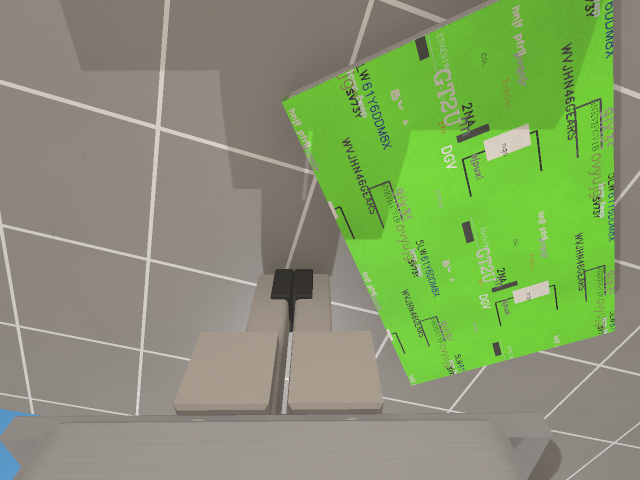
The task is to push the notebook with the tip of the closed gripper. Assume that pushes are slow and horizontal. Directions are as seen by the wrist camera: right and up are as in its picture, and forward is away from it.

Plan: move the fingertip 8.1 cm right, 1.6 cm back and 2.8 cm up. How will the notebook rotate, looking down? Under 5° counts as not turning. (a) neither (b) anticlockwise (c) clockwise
a

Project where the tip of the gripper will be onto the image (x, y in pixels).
[516, 215]

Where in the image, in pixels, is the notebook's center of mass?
[473, 229]

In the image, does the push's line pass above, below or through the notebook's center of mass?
Through it
